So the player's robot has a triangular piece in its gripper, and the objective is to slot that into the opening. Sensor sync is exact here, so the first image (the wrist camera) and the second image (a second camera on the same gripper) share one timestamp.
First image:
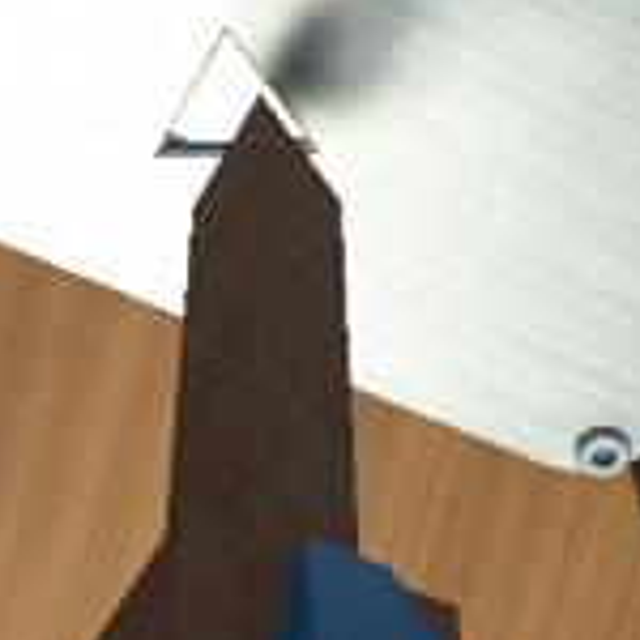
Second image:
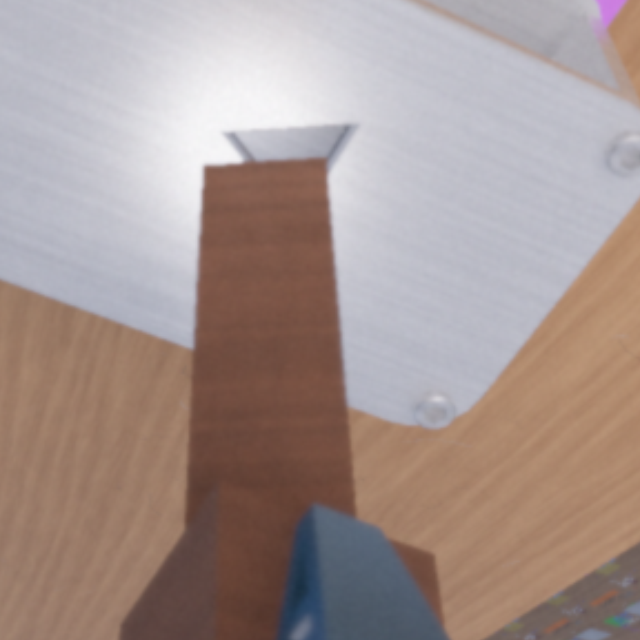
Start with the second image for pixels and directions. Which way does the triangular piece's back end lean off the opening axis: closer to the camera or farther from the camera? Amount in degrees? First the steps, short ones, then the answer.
If it were straight, the triangular piece would be seen about 33° from end-on
It's seen about 34° from end-on
Its back end leans 34 - 33 = 1° farther from the camera, so its tip points closer to the camera
Answer: Farther, 1 degree
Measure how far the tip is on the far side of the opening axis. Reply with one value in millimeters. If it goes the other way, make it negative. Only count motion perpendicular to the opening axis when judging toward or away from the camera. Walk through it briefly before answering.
The second image: tip at (266, 190), opening at (292, 161)
The first image: tip at (264, 167), opening at (232, 114)
Let g be the gap along the axis, d the offset away from the second image's camera, and s the offset to the right in the second image
s ≈ -3.2 mm
In the second image it looks 3.1 mm out along the axis: 0.54 g + 0.84 d + 0.01 s = 3.1
In the first image it looks 4.7 mm out along the axis: 0.52 g - 0.85 d + 0.09 s = 4.7
Solving: g = 7.6 mm, d = -1.2 mm
Answer: -1.2
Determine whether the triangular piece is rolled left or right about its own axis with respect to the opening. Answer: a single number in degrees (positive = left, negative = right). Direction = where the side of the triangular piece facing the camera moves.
0
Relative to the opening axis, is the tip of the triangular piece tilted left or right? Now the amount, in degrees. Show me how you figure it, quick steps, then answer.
Tip at (266, 190)
50 mm back along its center line: (272, 505)
If it were straight, that would be at (277, 501)
The difference has a component of 5.7 px left
At about 11.31 px/mm, that's 5.7 / 11.31 = 0.5 mm
Its back end leans asin(0.5 / 50) = 1° that way, so its tip points right
Answer: Right, 1 degree
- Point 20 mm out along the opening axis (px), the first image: (224, 232)
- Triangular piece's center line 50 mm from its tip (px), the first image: (257, 547)
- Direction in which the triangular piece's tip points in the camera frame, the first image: [0.01, -0.58, 0.82]
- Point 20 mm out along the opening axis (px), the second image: (298, 258)
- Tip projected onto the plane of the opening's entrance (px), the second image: (265, 154)
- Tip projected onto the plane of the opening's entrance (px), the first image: (266, 123)
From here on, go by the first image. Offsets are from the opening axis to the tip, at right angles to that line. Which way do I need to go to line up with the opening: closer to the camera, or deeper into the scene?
Closer to the camera.
